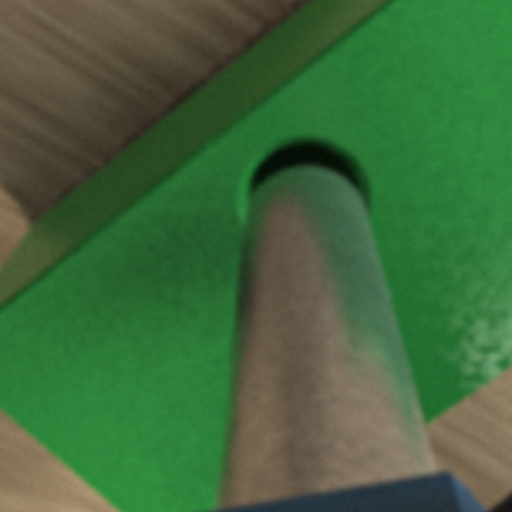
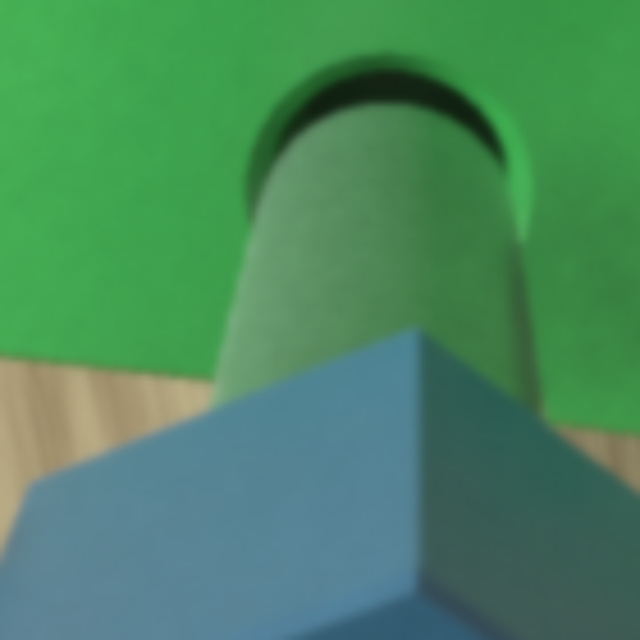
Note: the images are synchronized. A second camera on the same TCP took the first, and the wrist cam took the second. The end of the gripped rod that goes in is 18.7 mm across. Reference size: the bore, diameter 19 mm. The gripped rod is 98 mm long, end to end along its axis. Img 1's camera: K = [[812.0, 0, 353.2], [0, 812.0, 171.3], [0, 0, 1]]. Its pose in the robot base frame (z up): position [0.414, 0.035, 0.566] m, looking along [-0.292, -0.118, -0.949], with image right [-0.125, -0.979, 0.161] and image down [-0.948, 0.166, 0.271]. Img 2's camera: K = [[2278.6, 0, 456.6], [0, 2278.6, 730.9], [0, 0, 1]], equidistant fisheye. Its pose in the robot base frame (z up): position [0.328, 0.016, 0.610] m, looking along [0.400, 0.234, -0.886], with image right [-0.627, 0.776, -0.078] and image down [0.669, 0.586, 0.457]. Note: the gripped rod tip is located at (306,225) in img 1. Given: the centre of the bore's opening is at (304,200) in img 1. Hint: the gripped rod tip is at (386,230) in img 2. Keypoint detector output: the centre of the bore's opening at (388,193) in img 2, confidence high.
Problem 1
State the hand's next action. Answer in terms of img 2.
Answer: It's lined up and straight, so slide it straight in.
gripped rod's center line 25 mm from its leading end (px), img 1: (312,304)
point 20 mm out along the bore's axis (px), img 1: (308,251)
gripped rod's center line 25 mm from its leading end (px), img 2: (381,337)
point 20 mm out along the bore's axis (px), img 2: (384,266)
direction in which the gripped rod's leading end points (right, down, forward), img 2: [-0.02, -0.47, 0.88]
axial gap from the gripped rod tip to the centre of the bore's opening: 10 mm
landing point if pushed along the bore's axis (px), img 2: (388,194)
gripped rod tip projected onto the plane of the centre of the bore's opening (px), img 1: (304,200)
